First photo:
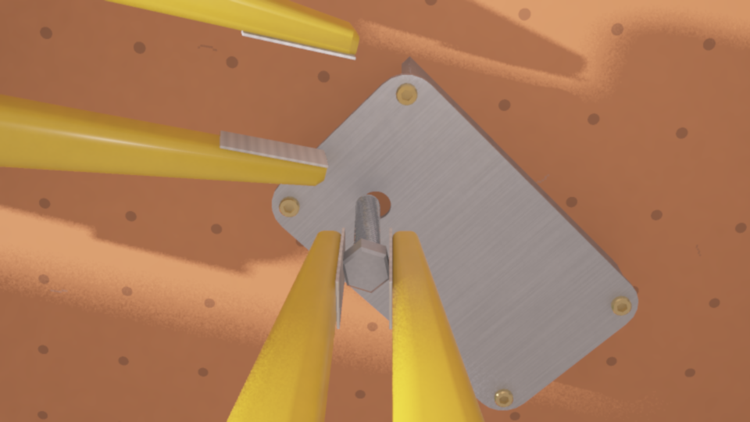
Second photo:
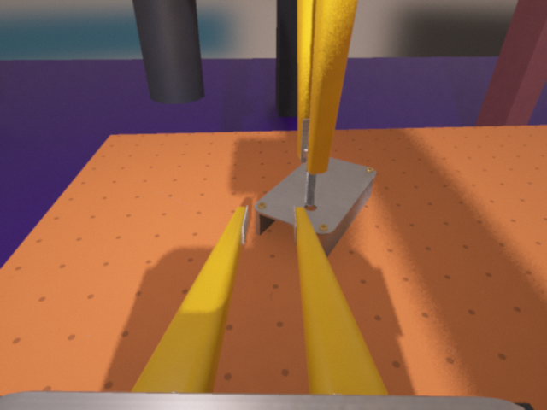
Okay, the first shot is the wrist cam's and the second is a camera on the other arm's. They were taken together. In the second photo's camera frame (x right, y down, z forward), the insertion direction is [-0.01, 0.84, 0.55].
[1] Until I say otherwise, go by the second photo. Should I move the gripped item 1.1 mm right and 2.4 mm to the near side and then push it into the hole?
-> No. That move goes the wrong way. Move the gripped item 1.1 mm right and 2.4 mm to the far side. Then guide it straight in.
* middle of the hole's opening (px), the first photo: [375, 205]
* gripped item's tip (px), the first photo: [367, 205]
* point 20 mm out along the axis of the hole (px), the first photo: [374, 239]
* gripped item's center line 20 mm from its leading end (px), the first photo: [367, 240]
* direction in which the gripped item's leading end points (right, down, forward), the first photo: [0.00, -0.39, 0.92]
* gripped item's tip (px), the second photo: [309, 203]
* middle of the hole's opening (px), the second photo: [310, 207]
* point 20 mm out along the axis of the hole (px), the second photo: [312, 178]
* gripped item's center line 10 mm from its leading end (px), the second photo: [310, 188]
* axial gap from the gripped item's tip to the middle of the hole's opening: 4.4 mm
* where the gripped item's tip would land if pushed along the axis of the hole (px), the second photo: [308, 209]
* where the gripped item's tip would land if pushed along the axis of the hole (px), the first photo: [368, 198]
